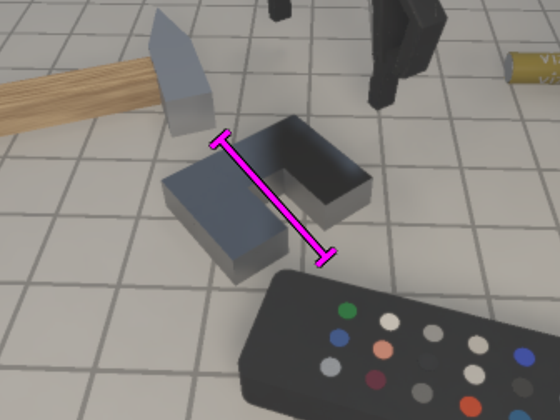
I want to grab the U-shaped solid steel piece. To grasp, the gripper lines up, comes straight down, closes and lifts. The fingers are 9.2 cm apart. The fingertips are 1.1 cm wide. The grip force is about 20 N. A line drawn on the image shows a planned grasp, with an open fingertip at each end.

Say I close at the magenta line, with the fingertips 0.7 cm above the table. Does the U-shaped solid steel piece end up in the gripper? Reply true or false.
true
